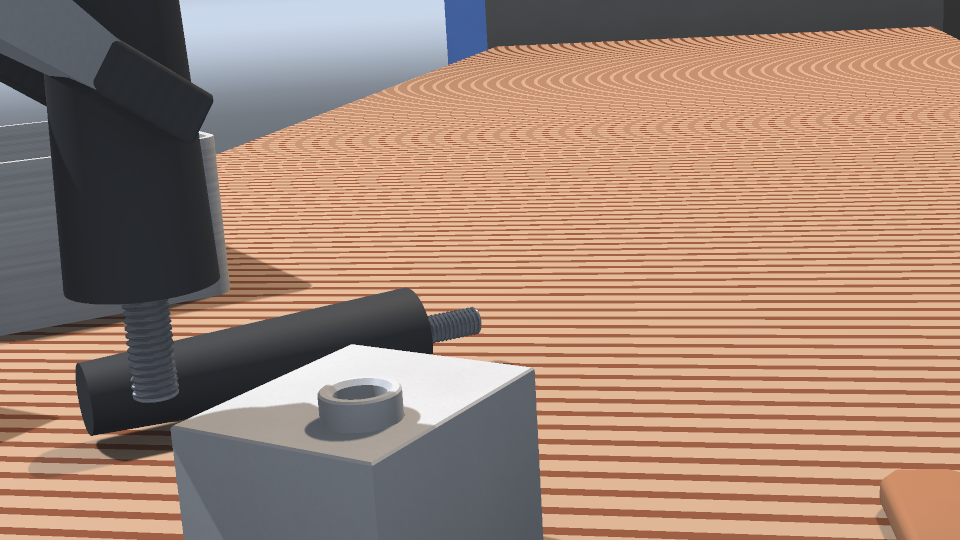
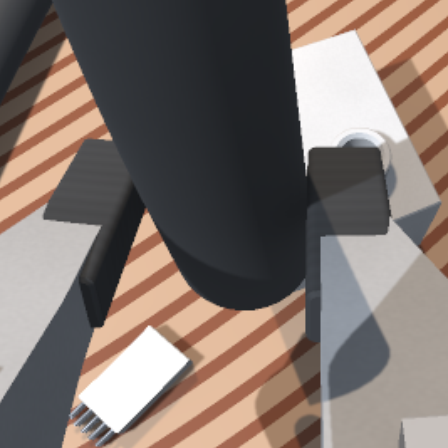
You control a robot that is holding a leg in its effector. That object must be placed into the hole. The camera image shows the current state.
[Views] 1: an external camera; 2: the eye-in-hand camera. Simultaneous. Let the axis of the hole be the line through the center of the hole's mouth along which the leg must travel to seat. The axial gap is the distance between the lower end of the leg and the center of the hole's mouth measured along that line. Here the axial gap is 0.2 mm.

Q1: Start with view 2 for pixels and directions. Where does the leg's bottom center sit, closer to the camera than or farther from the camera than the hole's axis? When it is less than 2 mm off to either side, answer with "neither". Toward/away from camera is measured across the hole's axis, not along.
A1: closer
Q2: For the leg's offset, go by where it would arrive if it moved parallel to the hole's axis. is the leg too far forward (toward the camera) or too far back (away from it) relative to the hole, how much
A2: too far forward, 25.8 mm
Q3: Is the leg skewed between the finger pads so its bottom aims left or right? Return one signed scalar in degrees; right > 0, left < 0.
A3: -0.4
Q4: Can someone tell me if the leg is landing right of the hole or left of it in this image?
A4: It's landing left of it.
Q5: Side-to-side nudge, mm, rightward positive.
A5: 23.6 mm
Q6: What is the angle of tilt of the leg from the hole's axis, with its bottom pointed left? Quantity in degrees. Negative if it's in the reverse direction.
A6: 0.4
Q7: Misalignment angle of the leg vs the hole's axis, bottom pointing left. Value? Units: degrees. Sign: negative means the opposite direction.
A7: 0.4
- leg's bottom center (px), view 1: (156, 395)
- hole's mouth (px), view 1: (359, 388)
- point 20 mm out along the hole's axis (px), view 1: (349, 273)
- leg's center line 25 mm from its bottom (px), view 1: (139, 252)
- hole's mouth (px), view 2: (359, 155)
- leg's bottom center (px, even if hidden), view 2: (251, 268)
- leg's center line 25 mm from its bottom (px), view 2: (241, 235)
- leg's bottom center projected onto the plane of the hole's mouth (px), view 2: (251, 268)
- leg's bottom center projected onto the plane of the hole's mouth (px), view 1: (156, 396)
